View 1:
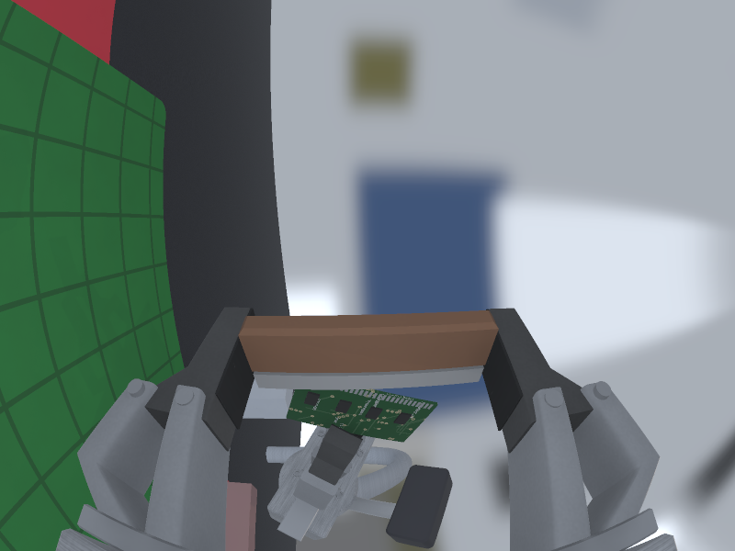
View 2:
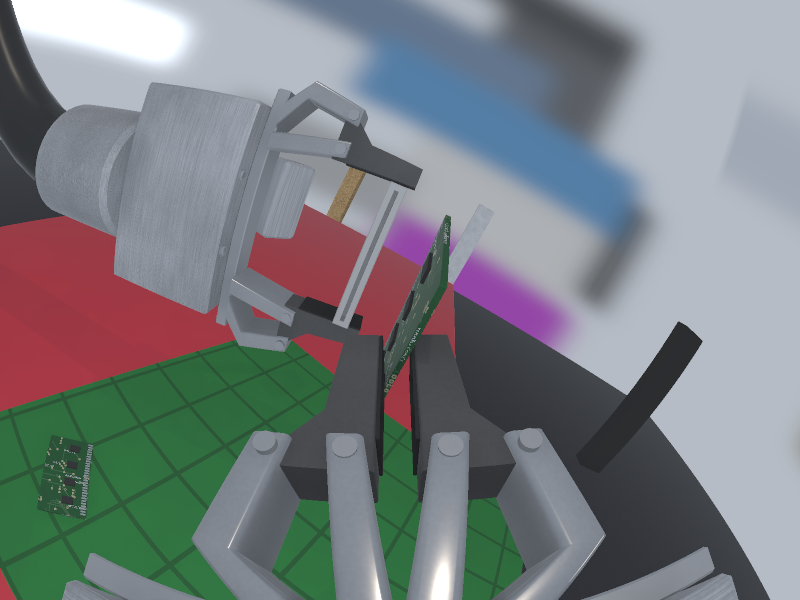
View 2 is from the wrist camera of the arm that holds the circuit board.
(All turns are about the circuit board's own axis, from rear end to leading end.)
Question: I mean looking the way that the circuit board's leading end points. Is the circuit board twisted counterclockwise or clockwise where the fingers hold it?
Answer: Clockwise
